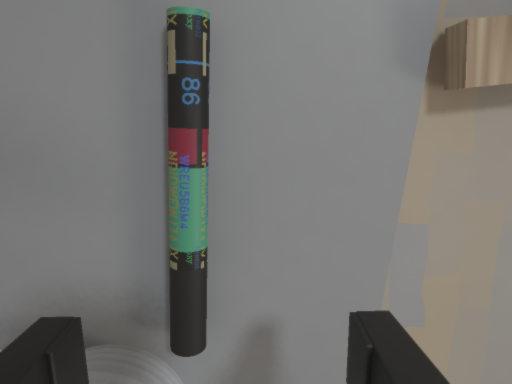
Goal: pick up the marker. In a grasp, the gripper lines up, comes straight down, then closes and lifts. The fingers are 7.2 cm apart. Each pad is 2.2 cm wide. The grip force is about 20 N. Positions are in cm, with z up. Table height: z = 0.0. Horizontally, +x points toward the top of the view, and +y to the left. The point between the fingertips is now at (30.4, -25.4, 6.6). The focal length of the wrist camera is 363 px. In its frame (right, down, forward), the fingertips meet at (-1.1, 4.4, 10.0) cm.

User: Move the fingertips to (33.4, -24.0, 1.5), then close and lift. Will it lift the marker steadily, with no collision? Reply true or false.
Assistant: false

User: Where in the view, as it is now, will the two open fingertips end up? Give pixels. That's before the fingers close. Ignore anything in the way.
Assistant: (98, 200) and (281, 198)

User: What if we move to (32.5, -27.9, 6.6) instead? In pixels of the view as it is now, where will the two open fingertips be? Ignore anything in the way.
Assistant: (171, 279) and (443, 274)

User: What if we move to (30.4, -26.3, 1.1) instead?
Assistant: (163, 268) and (332, 265)

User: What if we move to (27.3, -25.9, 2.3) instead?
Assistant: (152, 349) and (327, 346)
